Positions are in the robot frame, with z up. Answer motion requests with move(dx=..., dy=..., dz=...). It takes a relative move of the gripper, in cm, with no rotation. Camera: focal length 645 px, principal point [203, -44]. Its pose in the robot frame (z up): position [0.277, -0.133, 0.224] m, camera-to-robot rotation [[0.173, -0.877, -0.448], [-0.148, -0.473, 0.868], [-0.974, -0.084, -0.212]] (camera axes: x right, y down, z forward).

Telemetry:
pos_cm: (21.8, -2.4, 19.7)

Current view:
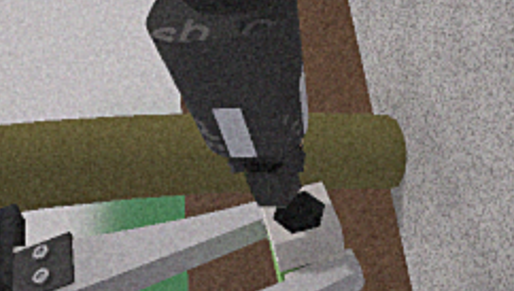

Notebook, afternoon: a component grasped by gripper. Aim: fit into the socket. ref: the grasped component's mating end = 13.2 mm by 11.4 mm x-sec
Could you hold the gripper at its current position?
move(dx=0.0, dy=0.0, dz=0.0)
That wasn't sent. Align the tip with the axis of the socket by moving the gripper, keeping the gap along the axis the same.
move(dx=0.2, dy=0.0, dz=-0.4)
